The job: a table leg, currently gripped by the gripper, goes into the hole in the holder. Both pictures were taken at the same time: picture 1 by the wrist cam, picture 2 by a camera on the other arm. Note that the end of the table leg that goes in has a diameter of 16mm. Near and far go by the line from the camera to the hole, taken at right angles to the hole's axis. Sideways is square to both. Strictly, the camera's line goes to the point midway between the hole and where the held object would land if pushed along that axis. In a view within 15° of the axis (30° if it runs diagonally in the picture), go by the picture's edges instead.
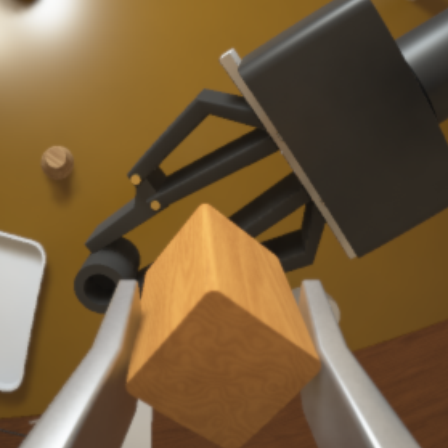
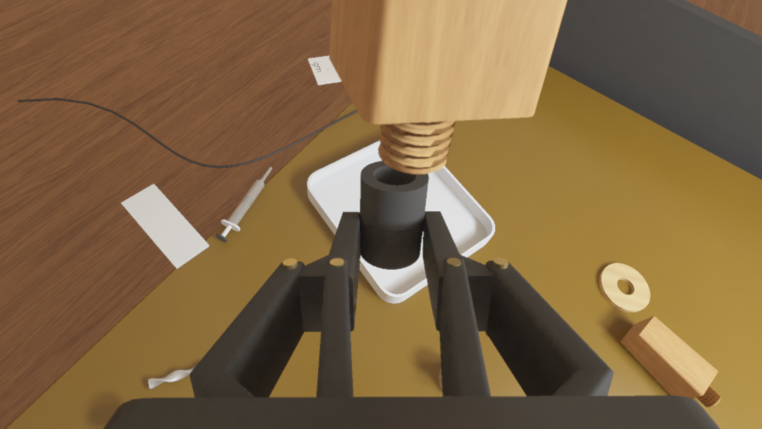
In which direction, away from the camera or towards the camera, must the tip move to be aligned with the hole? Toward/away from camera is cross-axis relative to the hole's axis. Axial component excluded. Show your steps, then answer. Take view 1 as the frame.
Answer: View 1: tip at [210, 253], hole at [100, 289]
View 2: tip at [412, 156], hole at [394, 174]
Let g be the gap along the axis, d the offset away from view 1's camera, and s the offset to the right in view 1
s ≈ 38.7 mm
In view 1 it looks -29.7 mm out along the axis: 0.53 g + 0.84 d - 0.14 s = -29.7
In view 2 it looks 4.4 mm out along the axis: 0.89 g + 0.36 d - 0.29 s = 4.4
Solving: g = 39.3 mm, d = -53.7 mm
Answer: Away
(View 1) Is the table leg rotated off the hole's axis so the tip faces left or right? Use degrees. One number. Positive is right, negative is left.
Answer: -1
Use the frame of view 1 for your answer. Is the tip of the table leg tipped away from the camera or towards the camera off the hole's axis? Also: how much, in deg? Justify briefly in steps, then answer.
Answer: If it were straight, the table leg would be seen about 24° from end-on
It's seen about 18° from end-on
Its tail end leans 24 - 18 = 6° towards the camera, so its tip points away from the camera
Answer: Away, 6°
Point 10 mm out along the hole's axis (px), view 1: [95, 299]
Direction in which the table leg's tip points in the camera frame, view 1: [-0.05, -0.18, 0.98]
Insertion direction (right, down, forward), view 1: [0.00, -0.27, 0.96]
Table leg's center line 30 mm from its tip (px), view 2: [434, 13]
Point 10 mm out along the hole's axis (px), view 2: [396, 152]
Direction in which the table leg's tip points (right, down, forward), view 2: [-0.09, 0.79, 0.61]
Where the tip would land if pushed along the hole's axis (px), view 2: [400, 288]
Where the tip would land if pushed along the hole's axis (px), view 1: [212, 218]
